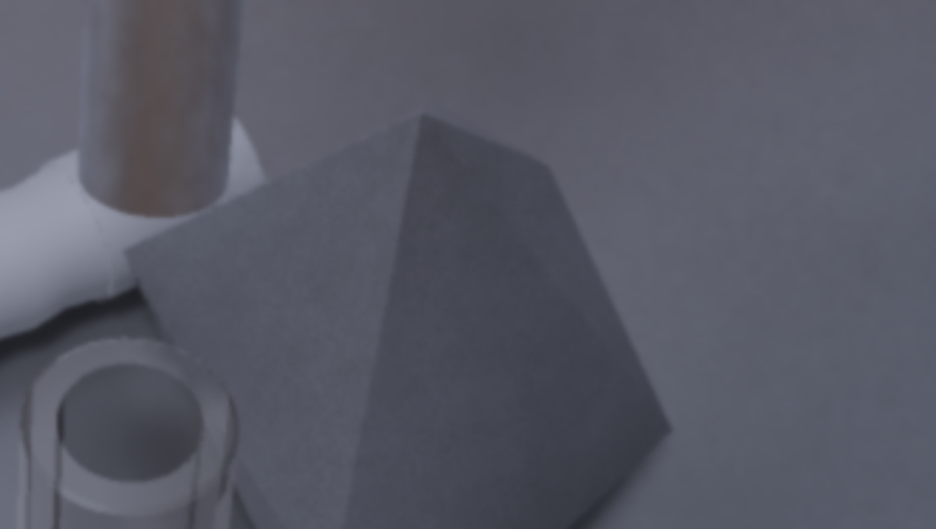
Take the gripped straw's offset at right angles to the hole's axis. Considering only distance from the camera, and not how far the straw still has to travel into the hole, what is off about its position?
It is too far from the camera

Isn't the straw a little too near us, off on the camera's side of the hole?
No

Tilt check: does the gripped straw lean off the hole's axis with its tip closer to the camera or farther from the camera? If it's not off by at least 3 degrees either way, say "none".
closer
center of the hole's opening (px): (130, 422)
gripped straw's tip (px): (152, 175)
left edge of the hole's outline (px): (56, 417)
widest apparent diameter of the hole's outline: 147 px
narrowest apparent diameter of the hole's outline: 118 px
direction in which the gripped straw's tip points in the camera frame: [-0.06, 0.74, 0.67]
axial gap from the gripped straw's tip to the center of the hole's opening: 22.9 mm
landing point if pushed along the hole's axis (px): (138, 393)
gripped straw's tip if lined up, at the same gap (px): (144, 205)
